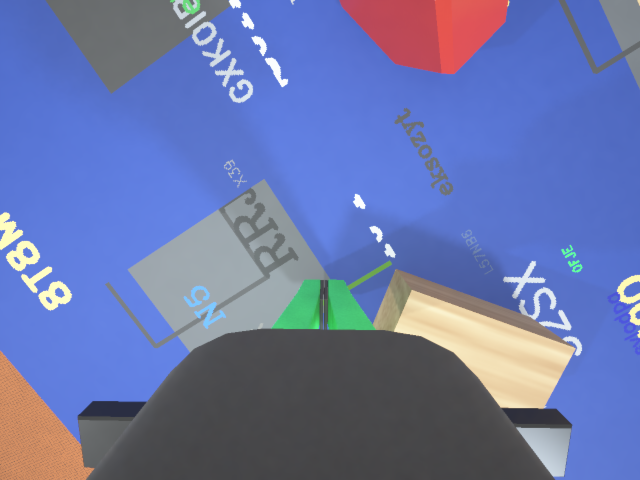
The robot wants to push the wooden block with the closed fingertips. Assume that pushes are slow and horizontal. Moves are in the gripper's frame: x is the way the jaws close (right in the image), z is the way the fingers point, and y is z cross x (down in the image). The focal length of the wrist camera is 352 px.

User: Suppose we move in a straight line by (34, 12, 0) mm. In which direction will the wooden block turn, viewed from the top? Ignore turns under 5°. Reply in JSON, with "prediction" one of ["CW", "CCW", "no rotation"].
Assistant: {"prediction": "no rotation"}
